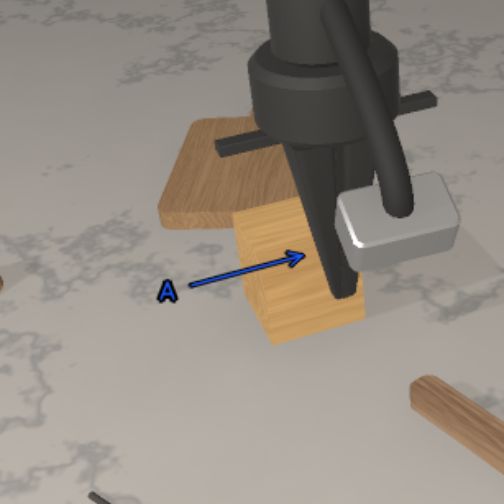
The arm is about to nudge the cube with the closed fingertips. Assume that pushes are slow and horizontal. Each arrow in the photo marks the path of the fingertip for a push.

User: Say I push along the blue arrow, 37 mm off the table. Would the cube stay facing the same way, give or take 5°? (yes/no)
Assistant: yes
